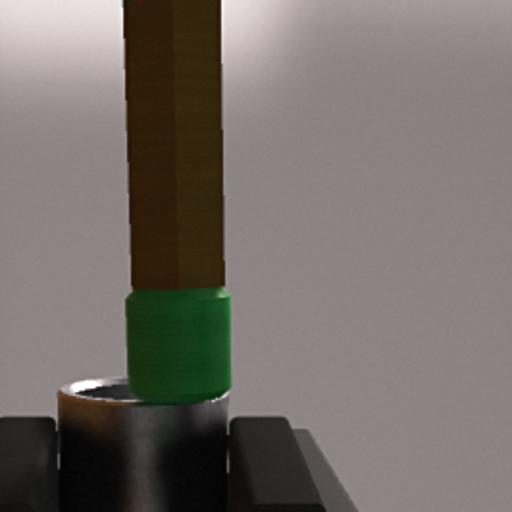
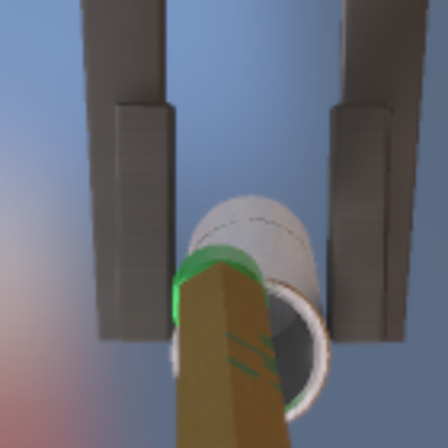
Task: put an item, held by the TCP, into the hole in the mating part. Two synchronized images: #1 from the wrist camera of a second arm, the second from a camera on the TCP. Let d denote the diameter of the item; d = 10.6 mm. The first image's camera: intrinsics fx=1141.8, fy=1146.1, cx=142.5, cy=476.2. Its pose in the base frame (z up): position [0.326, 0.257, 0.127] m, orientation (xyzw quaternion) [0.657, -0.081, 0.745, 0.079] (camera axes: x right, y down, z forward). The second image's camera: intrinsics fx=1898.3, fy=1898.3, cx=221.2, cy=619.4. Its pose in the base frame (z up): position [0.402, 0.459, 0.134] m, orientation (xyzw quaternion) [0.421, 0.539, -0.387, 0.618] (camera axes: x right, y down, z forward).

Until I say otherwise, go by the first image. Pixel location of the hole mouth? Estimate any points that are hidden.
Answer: [142, 388]
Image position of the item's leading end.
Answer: [180, 397]
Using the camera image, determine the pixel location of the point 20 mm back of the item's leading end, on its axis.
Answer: [175, 196]
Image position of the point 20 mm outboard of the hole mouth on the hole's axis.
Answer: [142, 199]
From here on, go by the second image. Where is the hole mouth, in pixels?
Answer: [251, 355]
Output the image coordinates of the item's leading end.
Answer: [218, 288]
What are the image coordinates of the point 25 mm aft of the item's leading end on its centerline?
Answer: [222, 337]
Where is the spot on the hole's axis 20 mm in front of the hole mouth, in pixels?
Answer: [251, 395]
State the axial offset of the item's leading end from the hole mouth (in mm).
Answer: 0.3
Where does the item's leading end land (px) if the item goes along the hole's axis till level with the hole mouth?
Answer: [218, 287]
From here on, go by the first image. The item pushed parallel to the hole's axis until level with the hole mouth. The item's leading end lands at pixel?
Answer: [180, 400]
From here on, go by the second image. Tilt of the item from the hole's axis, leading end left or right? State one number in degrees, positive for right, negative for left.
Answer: -1.7
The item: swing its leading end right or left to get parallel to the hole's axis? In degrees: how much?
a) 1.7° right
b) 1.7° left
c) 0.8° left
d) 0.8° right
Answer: a
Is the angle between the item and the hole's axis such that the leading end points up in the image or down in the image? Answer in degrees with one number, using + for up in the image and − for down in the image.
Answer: 1.3
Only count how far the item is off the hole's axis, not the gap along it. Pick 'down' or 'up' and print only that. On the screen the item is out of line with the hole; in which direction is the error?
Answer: up
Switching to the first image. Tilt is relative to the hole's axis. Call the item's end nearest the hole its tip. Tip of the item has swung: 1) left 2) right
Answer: 2
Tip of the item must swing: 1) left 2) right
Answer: 1
